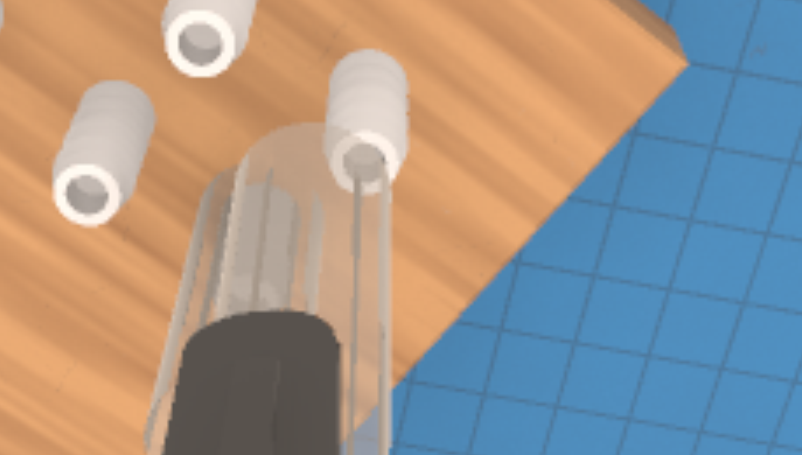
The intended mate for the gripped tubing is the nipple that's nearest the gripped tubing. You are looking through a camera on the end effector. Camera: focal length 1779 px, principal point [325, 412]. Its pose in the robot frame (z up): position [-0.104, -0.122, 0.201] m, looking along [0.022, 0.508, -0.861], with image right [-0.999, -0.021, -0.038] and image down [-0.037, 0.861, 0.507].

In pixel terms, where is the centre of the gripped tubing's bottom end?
[313, 191]
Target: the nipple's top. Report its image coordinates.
[364, 163]
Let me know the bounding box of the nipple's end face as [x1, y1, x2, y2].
[330, 131, 398, 194]
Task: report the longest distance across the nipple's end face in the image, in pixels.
68 px
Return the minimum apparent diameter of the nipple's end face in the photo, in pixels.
63 px
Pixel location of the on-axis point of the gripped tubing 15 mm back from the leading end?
[306, 278]
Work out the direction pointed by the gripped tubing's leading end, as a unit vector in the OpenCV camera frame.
[0.03, -0.60, 0.80]
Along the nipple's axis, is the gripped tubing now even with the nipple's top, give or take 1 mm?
no
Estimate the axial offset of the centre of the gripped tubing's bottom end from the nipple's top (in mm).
13.1 mm
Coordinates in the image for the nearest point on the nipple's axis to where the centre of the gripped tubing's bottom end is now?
[361, 217]
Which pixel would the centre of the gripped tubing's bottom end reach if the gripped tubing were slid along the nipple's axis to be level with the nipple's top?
[318, 138]
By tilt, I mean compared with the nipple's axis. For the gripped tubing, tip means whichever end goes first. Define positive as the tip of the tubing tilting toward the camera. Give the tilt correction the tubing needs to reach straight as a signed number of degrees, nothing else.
-6.5
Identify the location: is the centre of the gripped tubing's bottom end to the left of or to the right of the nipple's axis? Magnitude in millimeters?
left, 4.7 mm
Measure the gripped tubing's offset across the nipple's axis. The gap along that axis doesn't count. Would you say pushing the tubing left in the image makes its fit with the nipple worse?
Yes
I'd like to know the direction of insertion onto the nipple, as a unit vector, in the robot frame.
[0.00, 0.00, -1.00]
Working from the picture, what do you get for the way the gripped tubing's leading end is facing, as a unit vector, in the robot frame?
[0.01, -0.11, -0.99]
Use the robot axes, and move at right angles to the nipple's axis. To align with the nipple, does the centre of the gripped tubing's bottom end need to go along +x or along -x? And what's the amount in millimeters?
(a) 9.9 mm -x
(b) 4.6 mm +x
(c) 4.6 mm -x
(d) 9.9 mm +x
c
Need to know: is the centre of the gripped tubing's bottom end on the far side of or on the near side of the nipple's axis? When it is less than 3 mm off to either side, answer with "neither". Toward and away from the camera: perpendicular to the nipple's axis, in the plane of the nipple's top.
neither
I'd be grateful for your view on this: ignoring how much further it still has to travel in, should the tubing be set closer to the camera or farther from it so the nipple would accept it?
farther
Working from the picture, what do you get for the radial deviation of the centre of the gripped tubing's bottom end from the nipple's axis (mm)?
5.3 mm
